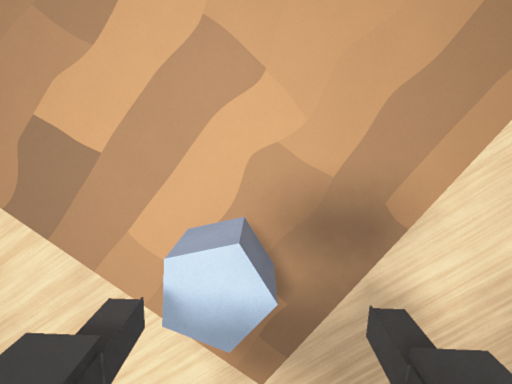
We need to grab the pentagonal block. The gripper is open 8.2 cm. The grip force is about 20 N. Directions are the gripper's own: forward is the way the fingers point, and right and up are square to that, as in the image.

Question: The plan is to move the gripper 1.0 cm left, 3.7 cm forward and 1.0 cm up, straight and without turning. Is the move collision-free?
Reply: Yes

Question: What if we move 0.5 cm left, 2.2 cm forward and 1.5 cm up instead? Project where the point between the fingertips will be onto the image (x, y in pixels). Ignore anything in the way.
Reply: (246, 252)

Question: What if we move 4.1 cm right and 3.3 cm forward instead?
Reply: (342, 277)
